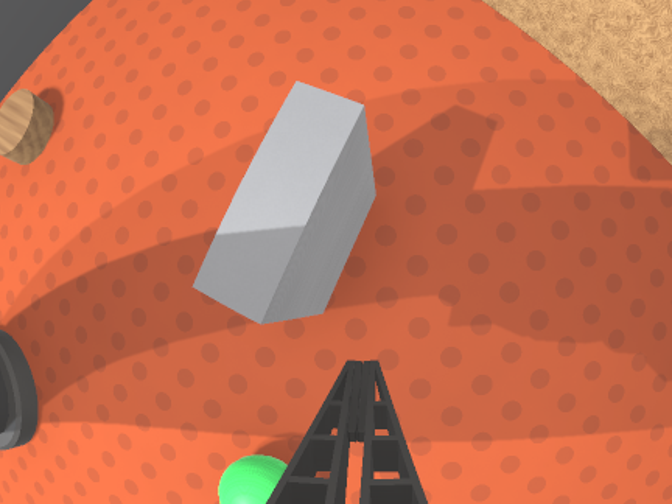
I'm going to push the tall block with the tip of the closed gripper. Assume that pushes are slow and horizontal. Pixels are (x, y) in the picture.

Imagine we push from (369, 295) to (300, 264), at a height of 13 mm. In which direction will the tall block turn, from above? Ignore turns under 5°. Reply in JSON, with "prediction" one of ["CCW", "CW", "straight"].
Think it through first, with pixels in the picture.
In the picture, it goes mostly left.
The center of mass is at (311, 227). Projected to the push's height, it's at (326, 241).
The push's line passes below the center of mass.
Pushing left, below the center of mass, turns it clockwise.
Answer: {"prediction": "CW"}
